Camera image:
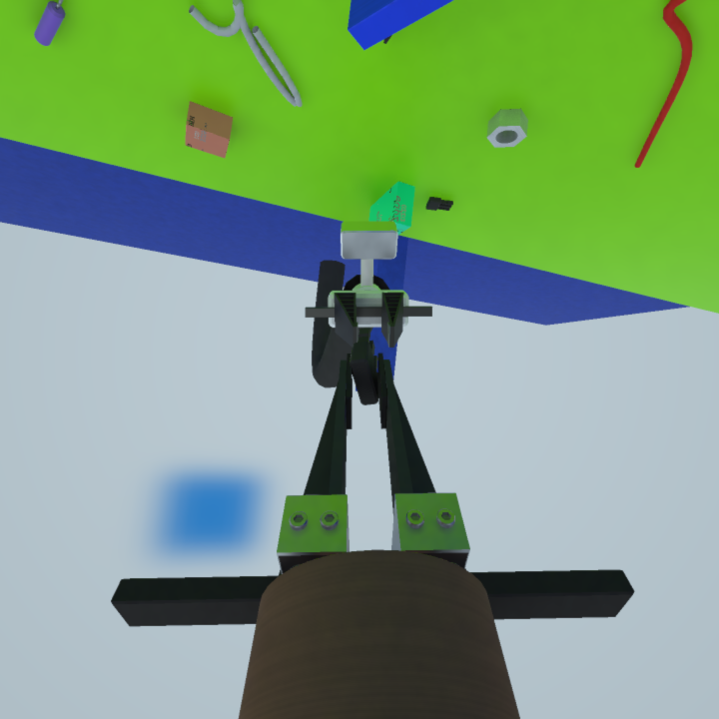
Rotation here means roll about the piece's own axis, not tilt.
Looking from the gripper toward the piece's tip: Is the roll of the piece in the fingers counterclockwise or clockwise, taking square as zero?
counterclockwise

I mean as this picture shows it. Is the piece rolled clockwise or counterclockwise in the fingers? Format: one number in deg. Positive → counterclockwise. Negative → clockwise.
+13
